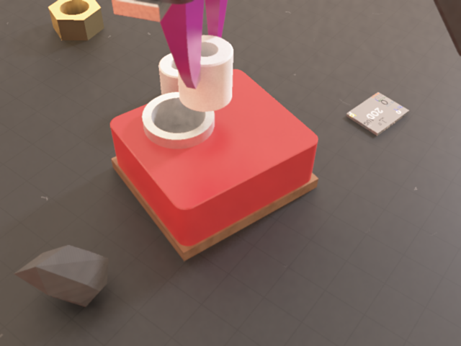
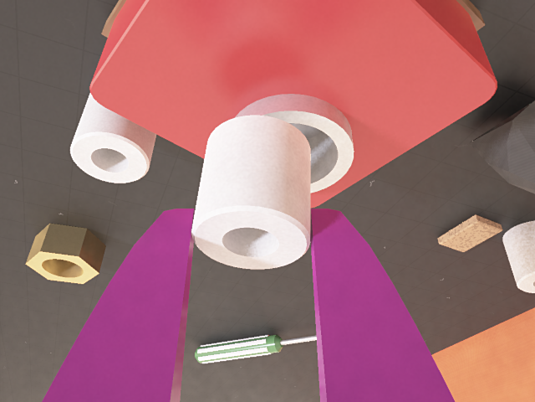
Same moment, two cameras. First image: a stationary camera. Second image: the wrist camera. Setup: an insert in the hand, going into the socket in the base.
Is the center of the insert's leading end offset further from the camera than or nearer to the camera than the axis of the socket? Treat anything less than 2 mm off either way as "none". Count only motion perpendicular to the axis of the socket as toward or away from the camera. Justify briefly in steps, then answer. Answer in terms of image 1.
Image 1: leading end at [205, 95], socket at [178, 114]
Image 2: leading end at [258, 153], socket at [289, 157]
Let g be the gap along the axis, d the offset away from image 1's camera, and s the offset to the right in image 1
s ≈ 14.0 mm
In image 1 it looks 9.0 mm out along the axis: 0.75 g + 0.66 d - 0.02 s = 9.0
In image 2 it looks -7.8 mm across the axis (right is positive): -0.95 d - 0.3 s = -7.8
Solving: g = 9.0 mm, d = 3.8 mm
=> further
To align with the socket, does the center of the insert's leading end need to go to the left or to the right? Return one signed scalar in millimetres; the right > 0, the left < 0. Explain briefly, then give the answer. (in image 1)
Leading end at [205, 95], socket at [178, 114]
Gap along the axis ≈ 9.0 mm
Pushed straight in, it lands at [205, 108]
Its miss has a component of 27.7 px to the right
Scale that way ≈ 1.97 px/mm
Offset = 27.7 / 1.97 = 14.1 mm
=> -14.1
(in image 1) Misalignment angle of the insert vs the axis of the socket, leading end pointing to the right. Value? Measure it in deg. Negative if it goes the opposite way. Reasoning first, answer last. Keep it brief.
Leading end at [205, 95]
20 mm back along its center line: [205, 60]
If it were straight, that would be at [204, 61]
The difference has a component of 0.4 px to the right
At about 2.12 px/mm, that's 0.4 / 2.12 = 0.2 mm
Its back end leans asin(0.2 / 20) = 1° that way, so its leading end points to the left
=> -1
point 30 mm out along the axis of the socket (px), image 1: [174, 65]
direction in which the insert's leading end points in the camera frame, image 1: [-0.02, 0.70, 0.71]
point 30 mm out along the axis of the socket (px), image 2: [290, 249]
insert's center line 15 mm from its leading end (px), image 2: [254, 201]
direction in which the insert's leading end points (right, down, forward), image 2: [0.06, -0.81, 0.59]
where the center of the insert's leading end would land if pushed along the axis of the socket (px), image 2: [259, 127]
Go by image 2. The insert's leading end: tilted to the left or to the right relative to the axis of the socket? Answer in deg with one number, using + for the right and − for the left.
2
